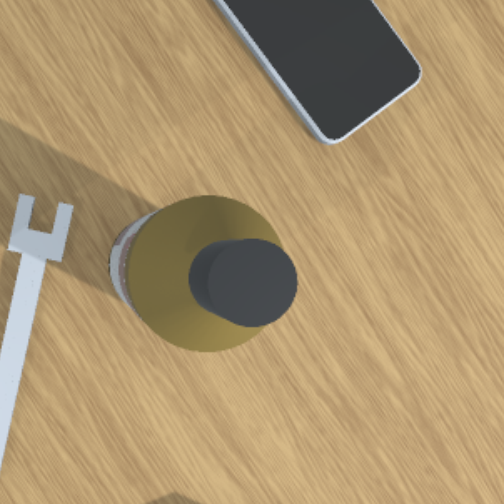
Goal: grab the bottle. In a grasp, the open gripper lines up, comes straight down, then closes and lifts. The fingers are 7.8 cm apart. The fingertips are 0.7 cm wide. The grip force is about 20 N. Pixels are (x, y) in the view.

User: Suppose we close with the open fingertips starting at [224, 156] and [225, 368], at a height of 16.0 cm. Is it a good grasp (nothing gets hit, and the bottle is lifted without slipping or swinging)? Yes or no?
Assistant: Yes
